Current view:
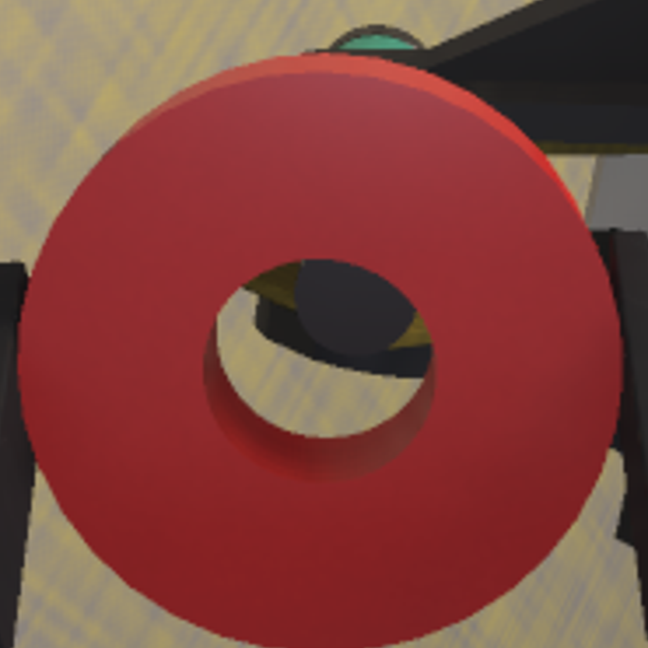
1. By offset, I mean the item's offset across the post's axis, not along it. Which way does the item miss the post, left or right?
left
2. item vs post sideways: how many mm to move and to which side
2 mm, right
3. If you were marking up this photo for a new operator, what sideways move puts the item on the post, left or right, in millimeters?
Right, 2 mm
